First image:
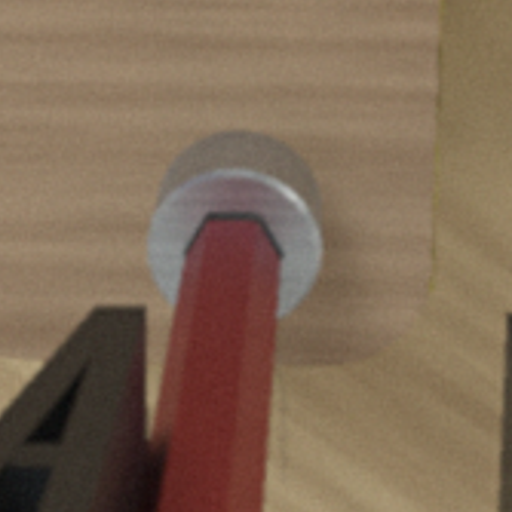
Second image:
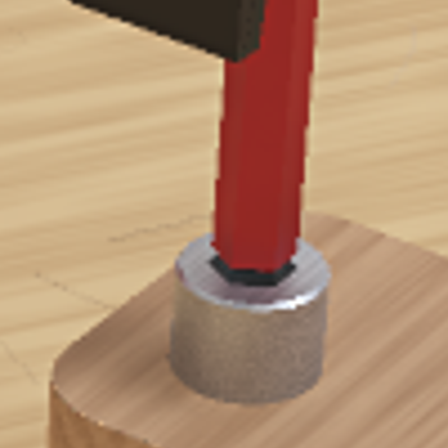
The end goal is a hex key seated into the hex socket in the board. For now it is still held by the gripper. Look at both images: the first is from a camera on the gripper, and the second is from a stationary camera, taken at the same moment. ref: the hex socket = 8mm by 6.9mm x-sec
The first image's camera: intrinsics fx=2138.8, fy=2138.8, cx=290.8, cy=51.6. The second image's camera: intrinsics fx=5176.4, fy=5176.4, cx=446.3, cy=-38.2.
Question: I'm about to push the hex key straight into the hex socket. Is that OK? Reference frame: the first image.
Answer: Yes. It's lined up and straight, so slide it straight in.
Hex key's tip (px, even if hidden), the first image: [232, 258]
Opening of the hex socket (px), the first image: [233, 253]
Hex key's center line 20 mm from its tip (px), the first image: [218, 367]
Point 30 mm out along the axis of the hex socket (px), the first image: [211, 427]
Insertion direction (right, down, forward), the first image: [0.02, -0.28, 0.96]
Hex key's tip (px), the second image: [254, 254]
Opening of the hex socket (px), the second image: [253, 265]
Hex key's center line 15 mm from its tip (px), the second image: [265, 104]
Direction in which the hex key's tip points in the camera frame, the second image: [-0.08, 0.88, 0.47]
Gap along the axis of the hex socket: 1.1 mm
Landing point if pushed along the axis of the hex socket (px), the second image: [253, 265]
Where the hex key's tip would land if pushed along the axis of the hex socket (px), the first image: [233, 253]
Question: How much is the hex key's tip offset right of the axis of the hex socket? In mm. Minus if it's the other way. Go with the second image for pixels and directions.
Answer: 0.0
